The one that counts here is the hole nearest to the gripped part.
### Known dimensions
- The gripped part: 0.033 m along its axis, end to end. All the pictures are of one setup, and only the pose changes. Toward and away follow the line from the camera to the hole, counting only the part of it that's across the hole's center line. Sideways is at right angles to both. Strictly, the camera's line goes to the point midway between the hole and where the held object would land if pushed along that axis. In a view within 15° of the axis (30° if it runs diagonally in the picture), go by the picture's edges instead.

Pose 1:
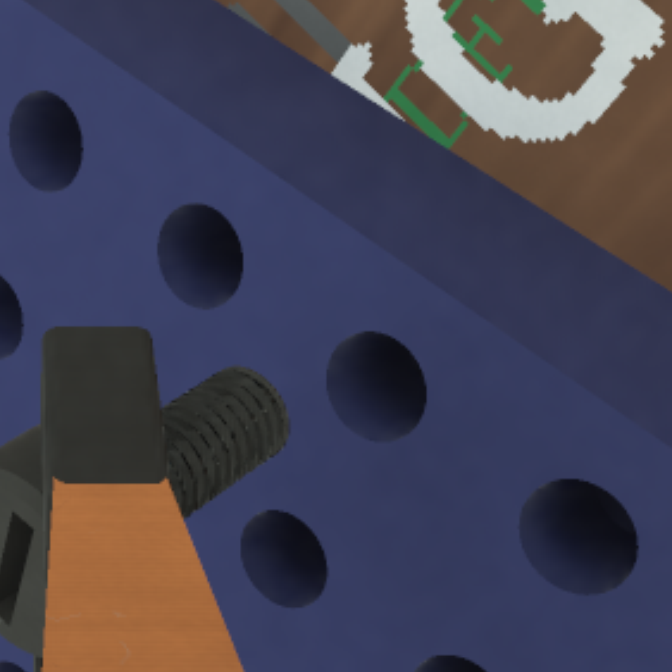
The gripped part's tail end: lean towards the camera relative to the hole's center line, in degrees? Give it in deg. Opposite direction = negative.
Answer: -7
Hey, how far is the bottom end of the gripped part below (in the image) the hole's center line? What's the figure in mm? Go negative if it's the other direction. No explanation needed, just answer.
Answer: -3.1
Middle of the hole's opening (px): x=375, y=387
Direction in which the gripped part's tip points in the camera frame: [0.72, -0.45, 0.54]

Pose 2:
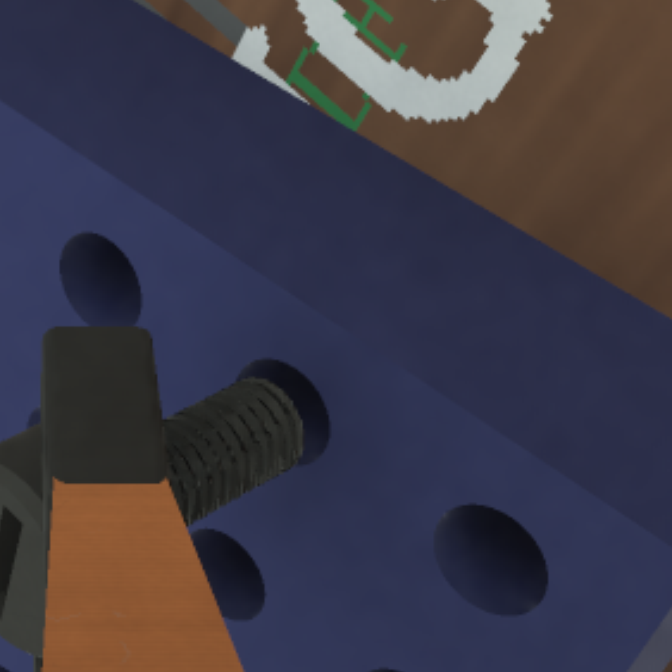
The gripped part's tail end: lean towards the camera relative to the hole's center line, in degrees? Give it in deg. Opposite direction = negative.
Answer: -3
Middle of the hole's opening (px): x=280, y=412
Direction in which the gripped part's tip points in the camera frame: [0.78, -0.39, 0.48]

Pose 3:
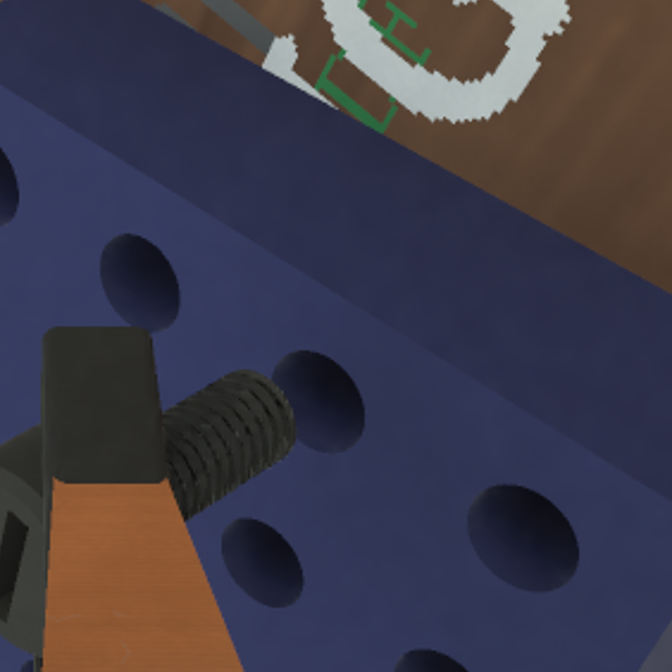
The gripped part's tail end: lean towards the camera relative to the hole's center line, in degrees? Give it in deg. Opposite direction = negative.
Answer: -2
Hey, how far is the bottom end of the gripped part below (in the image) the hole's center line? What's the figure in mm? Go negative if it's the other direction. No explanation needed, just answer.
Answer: -2.3
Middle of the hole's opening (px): x=316, y=402
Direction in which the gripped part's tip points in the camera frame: [0.75, -0.43, 0.51]

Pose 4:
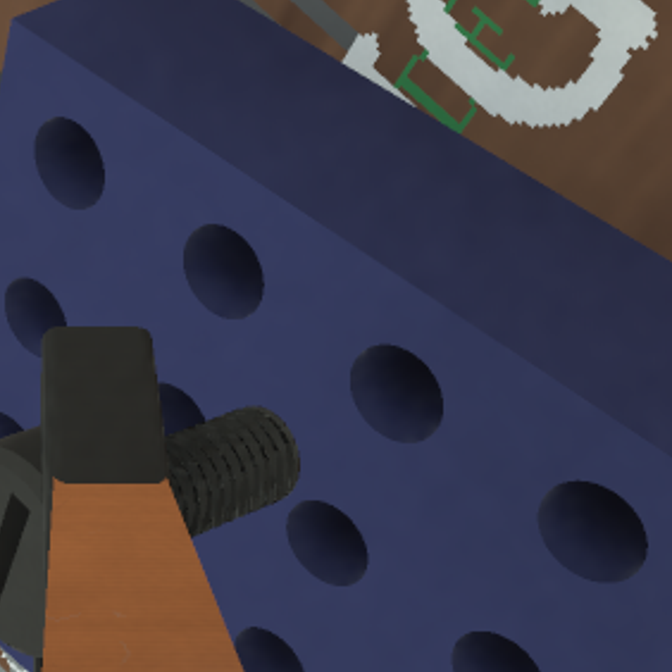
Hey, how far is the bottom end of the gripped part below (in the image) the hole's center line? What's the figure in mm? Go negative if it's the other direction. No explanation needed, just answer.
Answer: -2.9
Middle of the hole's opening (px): x=395, y=394
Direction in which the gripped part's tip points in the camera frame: [0.78, -0.29, 0.56]
